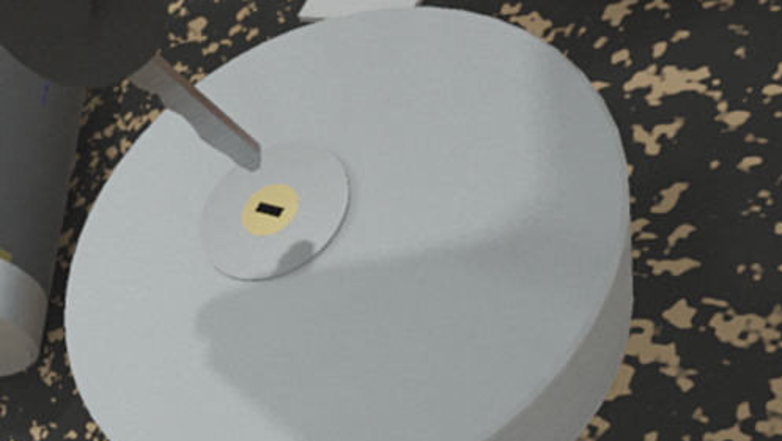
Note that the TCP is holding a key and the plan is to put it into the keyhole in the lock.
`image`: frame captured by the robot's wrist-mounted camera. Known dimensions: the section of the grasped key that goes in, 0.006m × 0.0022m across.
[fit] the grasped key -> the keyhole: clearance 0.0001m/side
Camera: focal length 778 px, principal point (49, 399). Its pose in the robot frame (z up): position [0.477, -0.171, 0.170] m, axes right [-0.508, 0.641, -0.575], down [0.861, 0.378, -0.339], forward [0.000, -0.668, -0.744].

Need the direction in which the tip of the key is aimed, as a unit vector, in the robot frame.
[-0.07, 0.28, -0.96]
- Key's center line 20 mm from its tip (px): (183, 102)
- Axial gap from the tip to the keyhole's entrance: 18.9 mm
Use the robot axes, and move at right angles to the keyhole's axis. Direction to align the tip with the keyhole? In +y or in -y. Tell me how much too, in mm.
5.8 mm -y
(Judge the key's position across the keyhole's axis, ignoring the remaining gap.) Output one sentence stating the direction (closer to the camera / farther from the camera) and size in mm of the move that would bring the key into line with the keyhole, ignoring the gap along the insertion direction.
Move it 5.2 mm farther from the camera.
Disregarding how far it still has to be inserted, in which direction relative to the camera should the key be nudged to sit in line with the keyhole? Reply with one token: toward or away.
away
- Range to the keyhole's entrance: 17.1 cm
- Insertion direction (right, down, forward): [0.58, 0.34, 0.74]
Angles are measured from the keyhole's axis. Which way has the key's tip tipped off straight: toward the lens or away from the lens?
Toward the lens, by 12°.
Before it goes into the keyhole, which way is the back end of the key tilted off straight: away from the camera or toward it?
The back end is tilted 12° away from the camera.
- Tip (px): (256, 165)
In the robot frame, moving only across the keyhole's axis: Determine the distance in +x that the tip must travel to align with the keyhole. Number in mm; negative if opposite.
-0.6
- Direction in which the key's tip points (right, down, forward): [0.76, 0.37, 0.53]
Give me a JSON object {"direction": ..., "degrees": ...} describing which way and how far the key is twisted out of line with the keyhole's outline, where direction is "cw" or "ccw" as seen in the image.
{"direction": "ccw", "degrees": 28}
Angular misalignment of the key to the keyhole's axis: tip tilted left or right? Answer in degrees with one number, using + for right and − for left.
+12
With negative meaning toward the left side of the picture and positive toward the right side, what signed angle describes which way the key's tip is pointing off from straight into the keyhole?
+12°
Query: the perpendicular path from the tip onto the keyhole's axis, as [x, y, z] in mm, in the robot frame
[-0.6, -5.8, 0.0]
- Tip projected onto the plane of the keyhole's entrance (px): (292, 218)
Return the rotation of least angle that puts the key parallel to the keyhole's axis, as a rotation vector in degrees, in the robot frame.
[-16, -4, 0]
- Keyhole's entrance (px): (269, 209)
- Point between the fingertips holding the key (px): (38, 7)
